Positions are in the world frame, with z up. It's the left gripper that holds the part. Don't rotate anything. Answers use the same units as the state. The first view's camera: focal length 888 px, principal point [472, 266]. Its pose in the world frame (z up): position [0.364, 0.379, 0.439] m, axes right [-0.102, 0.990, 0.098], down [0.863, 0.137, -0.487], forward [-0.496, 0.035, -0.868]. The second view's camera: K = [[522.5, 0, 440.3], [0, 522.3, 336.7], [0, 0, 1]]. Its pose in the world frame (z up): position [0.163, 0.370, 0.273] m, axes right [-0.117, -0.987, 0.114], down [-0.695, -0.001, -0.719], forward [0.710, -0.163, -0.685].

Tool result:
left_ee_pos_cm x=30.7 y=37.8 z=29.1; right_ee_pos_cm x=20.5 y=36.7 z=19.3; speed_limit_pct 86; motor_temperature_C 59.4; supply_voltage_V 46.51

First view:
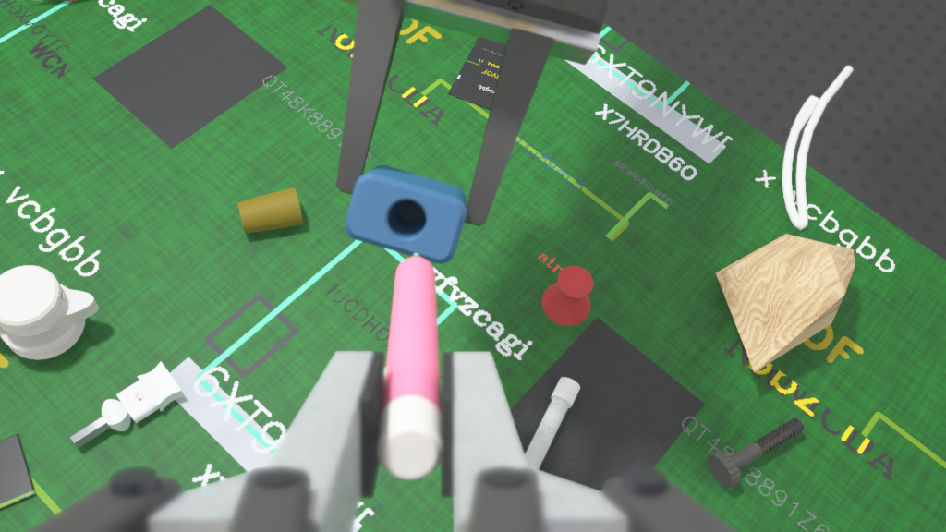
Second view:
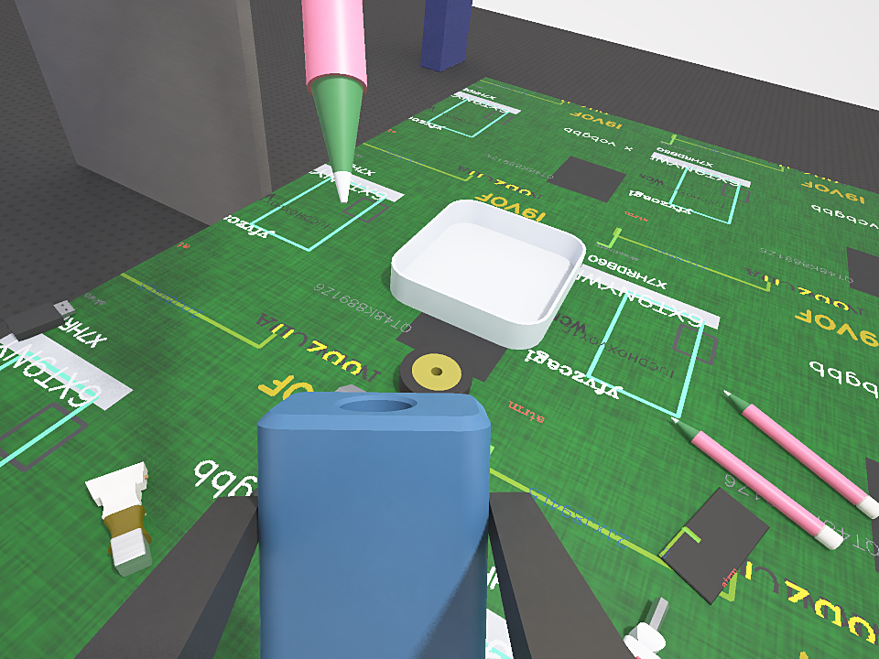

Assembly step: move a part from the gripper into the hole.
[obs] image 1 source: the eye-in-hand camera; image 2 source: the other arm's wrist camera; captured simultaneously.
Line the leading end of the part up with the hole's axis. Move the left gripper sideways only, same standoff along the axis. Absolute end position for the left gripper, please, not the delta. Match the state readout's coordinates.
x=30.3 y=37.3 z=29.4
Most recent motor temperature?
59.4 C
